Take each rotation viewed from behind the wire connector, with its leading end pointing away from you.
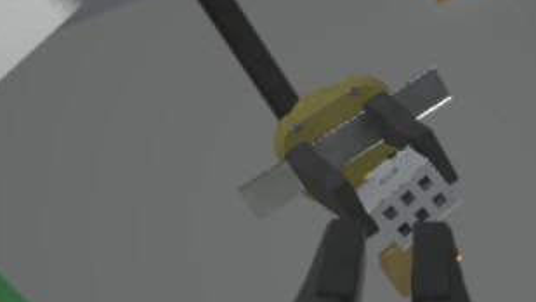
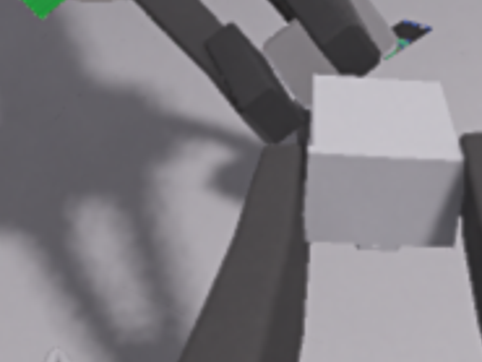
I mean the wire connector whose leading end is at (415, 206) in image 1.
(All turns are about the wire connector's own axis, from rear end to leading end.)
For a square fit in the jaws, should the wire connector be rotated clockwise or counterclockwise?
counterclockwise
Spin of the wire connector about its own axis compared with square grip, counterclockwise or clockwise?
clockwise
